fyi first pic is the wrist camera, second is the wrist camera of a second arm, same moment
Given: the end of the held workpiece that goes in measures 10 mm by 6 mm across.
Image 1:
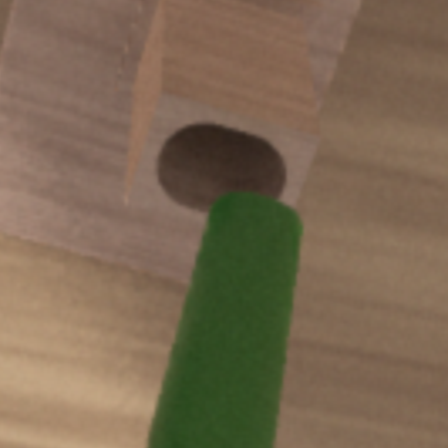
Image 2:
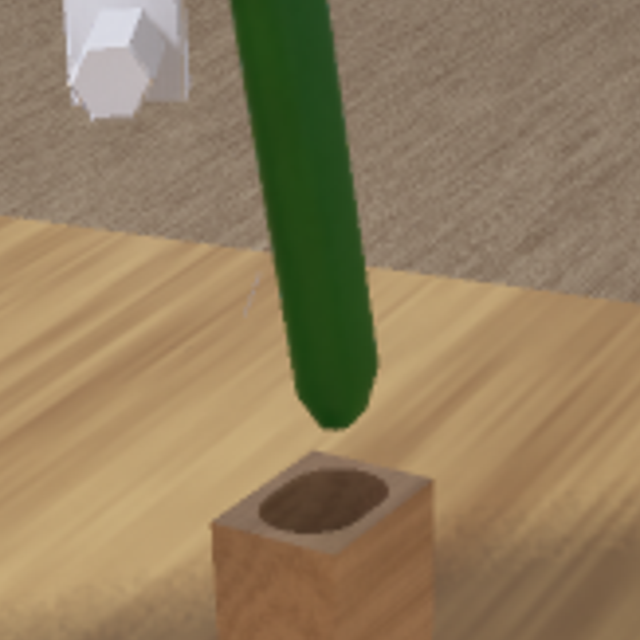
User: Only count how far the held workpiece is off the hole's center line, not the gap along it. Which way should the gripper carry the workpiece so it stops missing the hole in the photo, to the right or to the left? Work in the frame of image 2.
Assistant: It should carry it to the left.

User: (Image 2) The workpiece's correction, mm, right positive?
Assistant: -2.1 mm

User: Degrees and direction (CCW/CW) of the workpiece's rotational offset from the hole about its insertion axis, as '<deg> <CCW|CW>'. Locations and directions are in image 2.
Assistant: 4.1 CCW

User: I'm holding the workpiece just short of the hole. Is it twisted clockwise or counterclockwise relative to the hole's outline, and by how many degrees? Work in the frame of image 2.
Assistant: Counterclockwise, 4.1 degrees.

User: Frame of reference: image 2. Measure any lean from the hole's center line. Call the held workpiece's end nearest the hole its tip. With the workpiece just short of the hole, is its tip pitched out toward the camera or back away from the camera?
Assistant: Back away from the camera

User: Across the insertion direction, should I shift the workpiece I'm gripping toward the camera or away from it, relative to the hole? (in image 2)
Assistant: I should shift it toward the camera.

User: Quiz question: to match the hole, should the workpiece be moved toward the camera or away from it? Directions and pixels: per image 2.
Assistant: Toward it

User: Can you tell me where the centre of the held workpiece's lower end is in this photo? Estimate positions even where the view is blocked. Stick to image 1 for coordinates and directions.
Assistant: [258, 210]

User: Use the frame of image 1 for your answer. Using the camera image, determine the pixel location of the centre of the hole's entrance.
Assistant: [221, 172]

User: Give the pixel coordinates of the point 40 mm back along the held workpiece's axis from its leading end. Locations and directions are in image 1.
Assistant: [224, 376]

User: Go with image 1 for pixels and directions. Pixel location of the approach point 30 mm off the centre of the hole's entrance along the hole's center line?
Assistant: [226, 307]

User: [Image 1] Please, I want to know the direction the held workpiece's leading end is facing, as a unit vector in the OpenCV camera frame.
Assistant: [0.15, -0.52, 0.84]

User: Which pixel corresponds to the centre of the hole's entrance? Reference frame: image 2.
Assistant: [323, 500]

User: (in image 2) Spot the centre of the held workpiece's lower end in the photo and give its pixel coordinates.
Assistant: [343, 414]

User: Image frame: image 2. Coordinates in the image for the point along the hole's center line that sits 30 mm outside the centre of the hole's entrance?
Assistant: [316, 191]

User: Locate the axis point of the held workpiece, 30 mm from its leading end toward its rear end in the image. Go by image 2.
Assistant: [296, 109]

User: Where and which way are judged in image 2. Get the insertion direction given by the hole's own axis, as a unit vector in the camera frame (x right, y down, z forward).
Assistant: [0.07, 0.83, 0.56]

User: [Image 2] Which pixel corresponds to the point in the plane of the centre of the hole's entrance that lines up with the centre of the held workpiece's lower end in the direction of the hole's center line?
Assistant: [344, 483]

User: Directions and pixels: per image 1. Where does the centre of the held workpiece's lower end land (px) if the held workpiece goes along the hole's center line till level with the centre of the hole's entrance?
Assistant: [255, 181]
